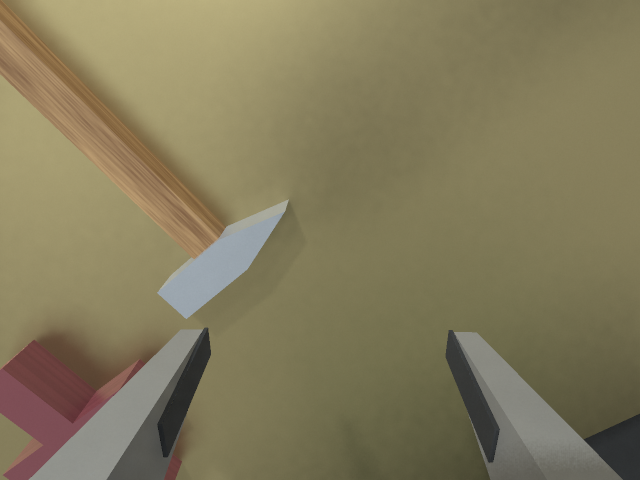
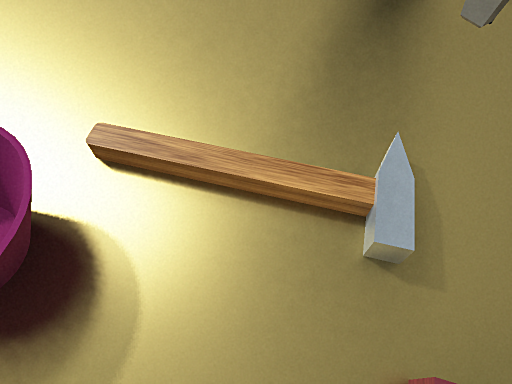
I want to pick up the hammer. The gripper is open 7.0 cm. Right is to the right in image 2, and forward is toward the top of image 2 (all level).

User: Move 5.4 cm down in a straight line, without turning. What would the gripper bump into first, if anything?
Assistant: Nothing
